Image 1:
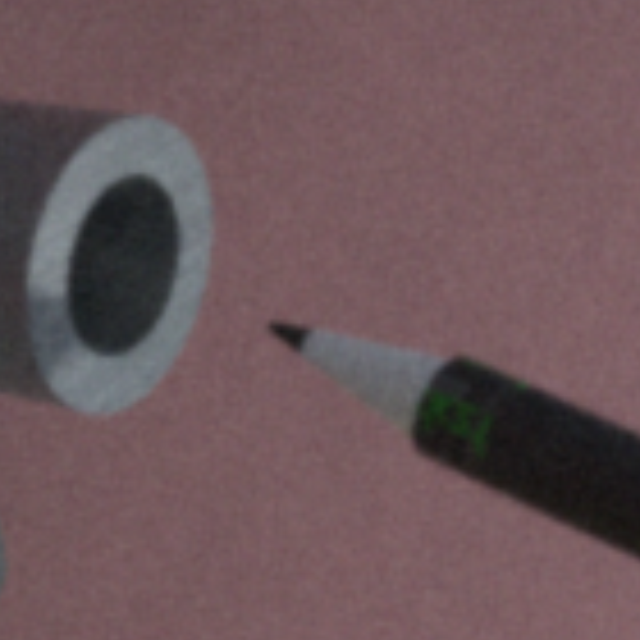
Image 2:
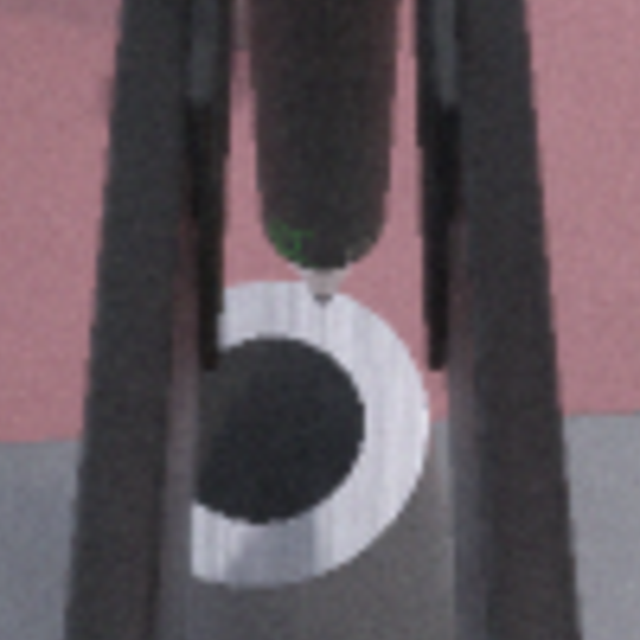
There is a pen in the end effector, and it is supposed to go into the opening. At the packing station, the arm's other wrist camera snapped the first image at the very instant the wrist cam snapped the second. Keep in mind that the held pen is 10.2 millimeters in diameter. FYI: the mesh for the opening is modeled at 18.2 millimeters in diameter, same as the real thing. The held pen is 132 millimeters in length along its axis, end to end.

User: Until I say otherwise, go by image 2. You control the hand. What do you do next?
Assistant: Swing the pen's back end 4° left and 10° away from the camera, pivoting on its leading end. Move the pen 8 mm left and 3 mm towards the camera. Then push it straight in.
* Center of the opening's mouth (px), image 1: (125, 266)
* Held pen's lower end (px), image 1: (271, 325)
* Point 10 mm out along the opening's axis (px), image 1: (203, 280)
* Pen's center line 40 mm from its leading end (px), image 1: (596, 476)
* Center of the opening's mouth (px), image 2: (265, 427)
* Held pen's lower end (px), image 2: (323, 300)
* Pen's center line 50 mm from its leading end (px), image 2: (323, 72)
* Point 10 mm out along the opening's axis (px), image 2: (250, 379)
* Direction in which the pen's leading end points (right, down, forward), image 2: [0.00, 0.48, 0.88]
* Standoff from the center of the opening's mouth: 14 mm
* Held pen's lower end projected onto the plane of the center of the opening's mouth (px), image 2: (340, 369)
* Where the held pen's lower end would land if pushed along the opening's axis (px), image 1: (164, 304)
